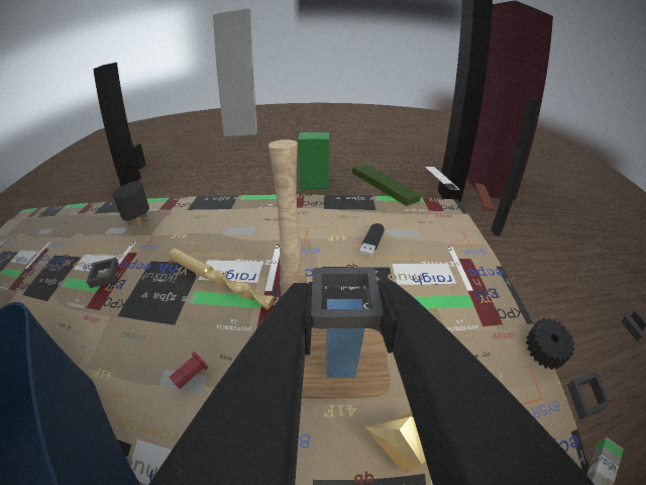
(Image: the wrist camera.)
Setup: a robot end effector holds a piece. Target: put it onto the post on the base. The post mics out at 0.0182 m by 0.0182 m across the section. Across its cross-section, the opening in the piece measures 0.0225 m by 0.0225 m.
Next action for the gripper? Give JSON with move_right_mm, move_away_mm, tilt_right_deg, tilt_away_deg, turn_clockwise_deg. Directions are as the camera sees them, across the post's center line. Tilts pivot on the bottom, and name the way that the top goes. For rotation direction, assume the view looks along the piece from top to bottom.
{"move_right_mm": 0.8, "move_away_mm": 0.4, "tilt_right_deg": 0, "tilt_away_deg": 0, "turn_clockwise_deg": 0}
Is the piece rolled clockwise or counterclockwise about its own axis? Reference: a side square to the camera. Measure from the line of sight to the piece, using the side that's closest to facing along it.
counterclockwise
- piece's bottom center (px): (344, 302)
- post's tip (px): (345, 312)
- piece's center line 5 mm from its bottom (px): (345, 295)
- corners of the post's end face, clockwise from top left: (327, 299), (361, 298), (365, 326), (327, 327)
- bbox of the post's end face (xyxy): [327, 298, 365, 327]
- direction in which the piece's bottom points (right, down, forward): [0.00, 0.80, 0.60]
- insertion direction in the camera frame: [0.00, 0.80, 0.60]
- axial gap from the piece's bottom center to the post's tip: 8.0 mm
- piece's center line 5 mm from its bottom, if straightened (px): (345, 295)
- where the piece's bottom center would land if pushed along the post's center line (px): (343, 313)
